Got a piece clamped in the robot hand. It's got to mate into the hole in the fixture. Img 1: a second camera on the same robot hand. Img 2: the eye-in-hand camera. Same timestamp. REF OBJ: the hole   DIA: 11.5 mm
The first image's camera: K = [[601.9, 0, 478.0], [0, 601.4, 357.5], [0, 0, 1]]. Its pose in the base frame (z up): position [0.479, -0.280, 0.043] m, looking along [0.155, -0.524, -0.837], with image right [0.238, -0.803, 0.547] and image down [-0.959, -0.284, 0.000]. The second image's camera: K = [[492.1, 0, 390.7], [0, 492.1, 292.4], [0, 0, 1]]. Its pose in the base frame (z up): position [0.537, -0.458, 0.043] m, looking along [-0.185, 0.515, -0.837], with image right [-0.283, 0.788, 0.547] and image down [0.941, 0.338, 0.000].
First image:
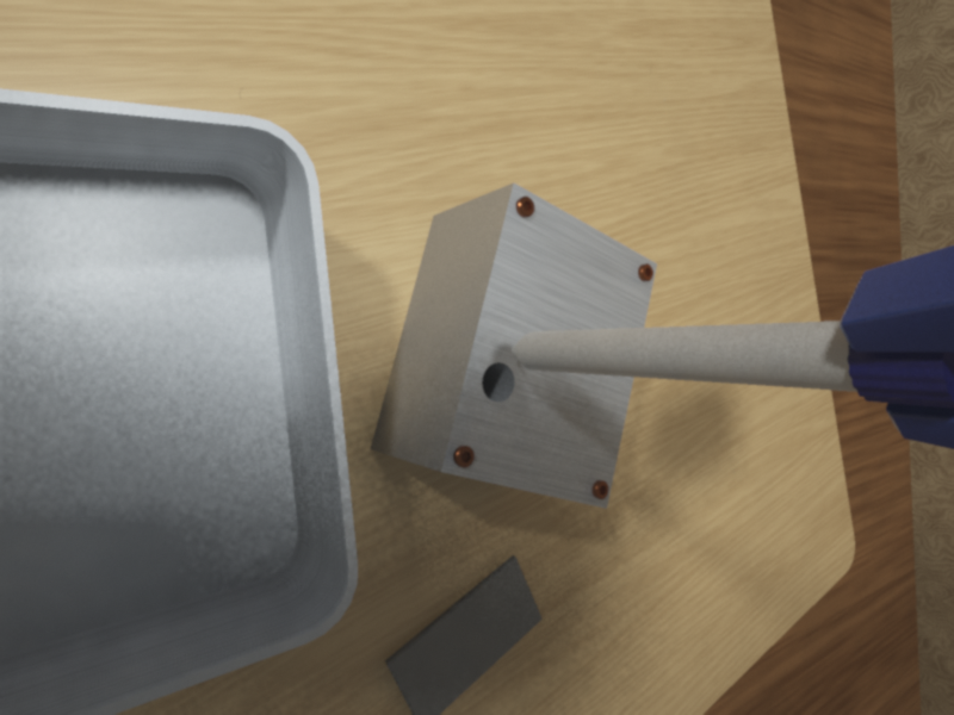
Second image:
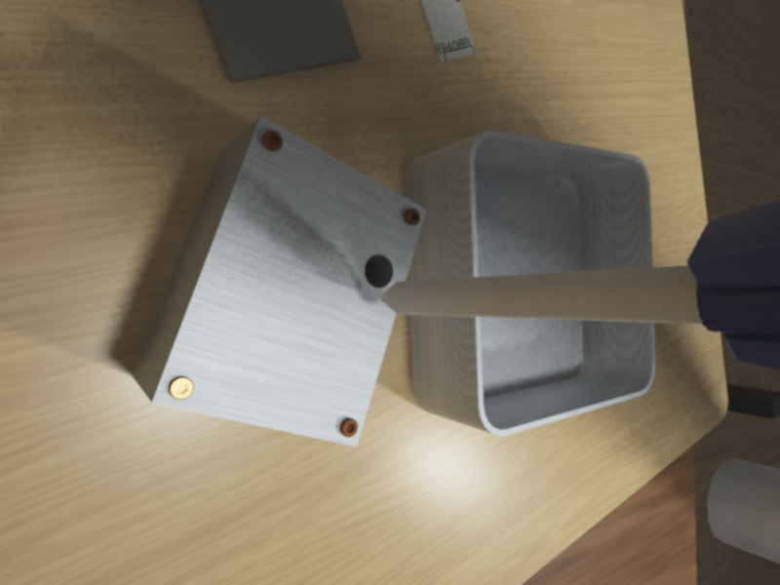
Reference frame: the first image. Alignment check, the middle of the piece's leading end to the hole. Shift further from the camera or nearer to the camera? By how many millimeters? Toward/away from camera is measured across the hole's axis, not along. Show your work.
The first image: tip at (515, 350), hole at (498, 382)
The second image: tip at (383, 297), hole at (379, 271)
Let g be the gap along the axis, d the offset away from the first image's camera, and s the offset downward in the first image
s ≈ -9.1 mm
In the first image it looks 4.3 mm out along the axis: 0.58 g + 0.82 d + 0.04 s = 4.3
In the second image it looks 0.9 mm out along the axis: 0.53 g - 0.84 d + 0.14 s = 0.9
Solving: g = 6.2 mm, d = 1.3 mm
So: 1.3 mm nearer
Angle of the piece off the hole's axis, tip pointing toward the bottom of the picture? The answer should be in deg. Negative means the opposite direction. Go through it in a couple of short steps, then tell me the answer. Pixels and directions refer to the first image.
Tip at (515, 350)
50 mm back along its center line: (643, 352)
If it were straight, that would be at (656, 348)
The difference has a component of 5.0 px toward the bottom of the picture
At about 4.75 px/mm, that's 5.0 / 4.75 = 1.1 mm
Its back end leans asin(1.1 / 50) = 1° that way, so its tip points toward the top of the picture
So: -1
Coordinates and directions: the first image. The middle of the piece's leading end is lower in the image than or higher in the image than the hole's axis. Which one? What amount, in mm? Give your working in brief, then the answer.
Tip at (515, 350), hole at (498, 382)
Gap along the axis ≈ 6.1 mm
Pushed straight in, it lands at (502, 350)
Its miss has a component of 31.6 px toward the top of the picture
Scale that way ≈ 3.45 px/mm
Offset = 31.6 / 3.45 = 9.2 mm
So: 9.2 mm higher
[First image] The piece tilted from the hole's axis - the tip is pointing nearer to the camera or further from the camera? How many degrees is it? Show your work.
Tip at (515, 350)
50 mm back along its center line: (643, 352)
If it were straight, that would be at (656, 348)
The difference has a component of 12.1 px nearer to the camera
At about 3.24 px/mm, that's 12.1 / 3.24 = 3.7 mm
Its back end leans asin(3.7 / 50) = 4° that way, so its tip points further from the camera
So: 4° further
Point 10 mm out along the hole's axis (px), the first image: (519, 383)
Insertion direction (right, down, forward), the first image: [-0.55, 0.00, 0.84]
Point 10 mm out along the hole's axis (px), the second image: (395, 270)
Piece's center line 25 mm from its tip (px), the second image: (435, 297)
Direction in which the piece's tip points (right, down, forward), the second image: [-0.61, 0.01, 0.79]
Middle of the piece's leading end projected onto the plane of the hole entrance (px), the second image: (373, 297)
